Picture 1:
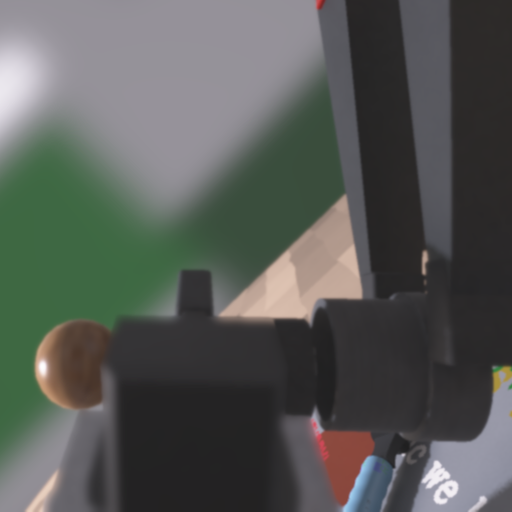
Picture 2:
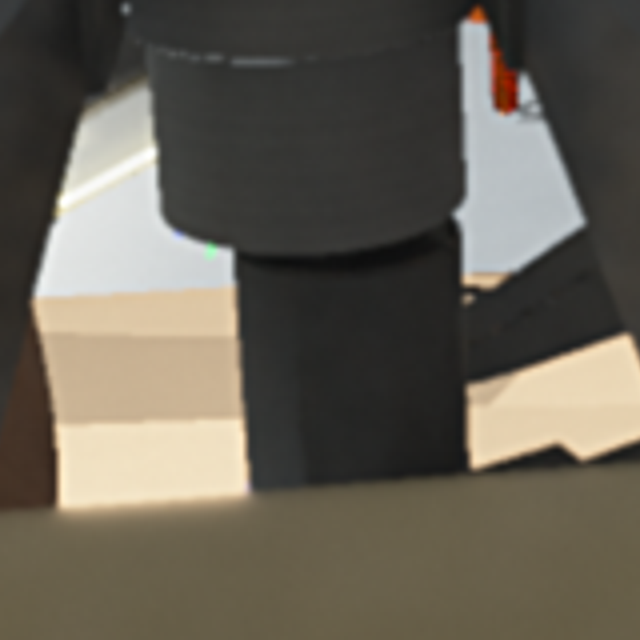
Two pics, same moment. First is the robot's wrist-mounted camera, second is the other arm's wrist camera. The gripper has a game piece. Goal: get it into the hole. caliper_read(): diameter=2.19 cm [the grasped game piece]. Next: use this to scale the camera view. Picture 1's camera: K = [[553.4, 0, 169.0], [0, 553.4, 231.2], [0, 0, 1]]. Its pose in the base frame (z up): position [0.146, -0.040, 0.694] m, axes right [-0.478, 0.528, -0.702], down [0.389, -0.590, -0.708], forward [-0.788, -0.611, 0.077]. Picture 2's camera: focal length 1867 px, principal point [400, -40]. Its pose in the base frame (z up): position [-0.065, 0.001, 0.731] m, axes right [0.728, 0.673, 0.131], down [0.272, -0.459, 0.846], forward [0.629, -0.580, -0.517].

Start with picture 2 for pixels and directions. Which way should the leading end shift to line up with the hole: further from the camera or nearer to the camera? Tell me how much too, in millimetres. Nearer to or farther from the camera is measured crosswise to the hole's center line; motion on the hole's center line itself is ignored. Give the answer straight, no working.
Nearer, 1 mm
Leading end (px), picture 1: [306, 368]
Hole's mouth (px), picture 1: [321, 362]
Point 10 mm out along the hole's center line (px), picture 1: [276, 361]
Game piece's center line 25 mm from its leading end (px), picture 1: [192, 366]
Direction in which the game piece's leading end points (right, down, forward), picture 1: [1.00, 0.01, -0.05]
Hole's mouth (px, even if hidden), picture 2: [313, 195]
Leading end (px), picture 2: [346, 228]
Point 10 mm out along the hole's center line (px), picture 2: [320, 296]
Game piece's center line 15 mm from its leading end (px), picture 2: [354, 376]
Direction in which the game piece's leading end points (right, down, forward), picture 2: [-0.04, -0.97, -0.22]
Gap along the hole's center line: 4 mm
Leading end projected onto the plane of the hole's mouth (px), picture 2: [344, 189]
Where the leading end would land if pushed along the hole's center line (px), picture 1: [324, 369]
